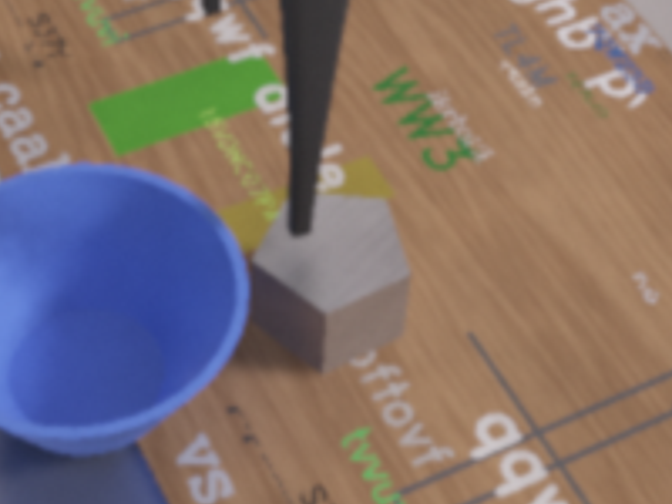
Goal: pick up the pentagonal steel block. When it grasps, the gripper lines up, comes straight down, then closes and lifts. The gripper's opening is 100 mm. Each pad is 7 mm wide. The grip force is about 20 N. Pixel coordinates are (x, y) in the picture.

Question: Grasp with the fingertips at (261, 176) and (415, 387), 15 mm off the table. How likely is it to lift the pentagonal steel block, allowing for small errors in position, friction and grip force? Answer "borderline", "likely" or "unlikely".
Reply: likely
